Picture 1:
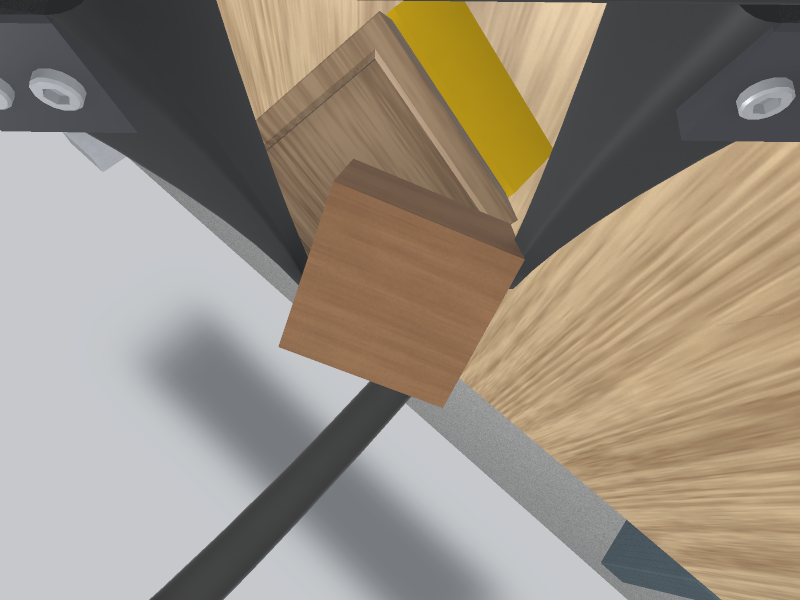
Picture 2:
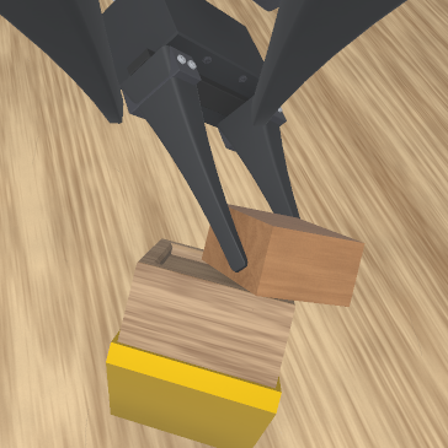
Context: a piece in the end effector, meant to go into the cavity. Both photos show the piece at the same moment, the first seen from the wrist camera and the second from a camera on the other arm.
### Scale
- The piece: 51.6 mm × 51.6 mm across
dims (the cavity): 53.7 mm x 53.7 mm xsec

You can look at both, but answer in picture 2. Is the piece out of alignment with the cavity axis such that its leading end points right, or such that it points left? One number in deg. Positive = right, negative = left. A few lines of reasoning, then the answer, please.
Leading end at (271, 282)
30 mm back along its center line: (286, 221)
If it were straight, that would be at (286, 221)
The difference has a component of 0.0 px right
At about 2.13 px/mm, that's 0.0 / 2.13 = 0.0 mm
Its rear end leans asin(0.0 / 30) = 0° that way
So: 0
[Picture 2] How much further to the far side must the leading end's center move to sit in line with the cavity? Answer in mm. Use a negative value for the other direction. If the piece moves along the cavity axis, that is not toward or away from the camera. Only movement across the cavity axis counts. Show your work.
Picture 2: leading end at (271, 282), cavity at (219, 266)
Picture 1: leading end at (401, 264), cavity at (359, 194)
Let g be the gap along the axis, d the offset away from picture 2's camera, and s the offset to the right in picture 2
s ≈ 26.3 mm
In picture 2 it looks -0.4 mm out along the axis: 0.98 g + 0.2 d - 0.01 s = -0.4
In picture 1 it looks 11.5 mm out along the axis: 0.29 g - 0.88 d + 0.38 s = 11.5
Solving: g = 0.2 mm, d = -1.6 mm
So: 1.6
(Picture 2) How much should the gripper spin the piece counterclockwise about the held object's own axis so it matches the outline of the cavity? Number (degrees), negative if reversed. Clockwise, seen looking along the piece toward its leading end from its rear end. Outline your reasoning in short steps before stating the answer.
Across its leading end, its midline runs from (226, 276) to (313, 287)
Matched to the cavity, that would run from (219, 267) to (325, 296)
So it's rolled about 32° counterclockwise
So: -32
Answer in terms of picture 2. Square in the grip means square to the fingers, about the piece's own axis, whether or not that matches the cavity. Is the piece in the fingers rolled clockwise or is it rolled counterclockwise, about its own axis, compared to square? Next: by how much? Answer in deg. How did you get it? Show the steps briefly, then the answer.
Across its leading end, its midline runs from (226, 276) to (313, 287)
Square in the fingers, that would run from (239, 283) to (299, 281)
So it's rolled about 21° clockwise
So: Clockwise, 21 degrees
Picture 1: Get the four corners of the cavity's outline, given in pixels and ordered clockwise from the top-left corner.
(237, 174), (374, 58), (481, 214), (347, 303)
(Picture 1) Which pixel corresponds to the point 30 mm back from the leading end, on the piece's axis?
(393, 306)
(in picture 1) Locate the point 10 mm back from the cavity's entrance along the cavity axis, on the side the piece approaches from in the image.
(353, 202)
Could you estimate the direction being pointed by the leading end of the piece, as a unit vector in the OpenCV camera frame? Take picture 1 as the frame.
[0.08, -0.44, 0.90]
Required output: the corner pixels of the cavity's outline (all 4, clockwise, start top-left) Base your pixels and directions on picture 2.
(173, 244), (270, 270), (275, 295), (157, 262)
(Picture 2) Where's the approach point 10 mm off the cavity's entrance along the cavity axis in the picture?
(223, 247)
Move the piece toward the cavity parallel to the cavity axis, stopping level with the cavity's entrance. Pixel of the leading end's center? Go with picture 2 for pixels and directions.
(271, 282)
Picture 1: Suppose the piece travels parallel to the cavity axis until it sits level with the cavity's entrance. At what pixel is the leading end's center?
(401, 264)
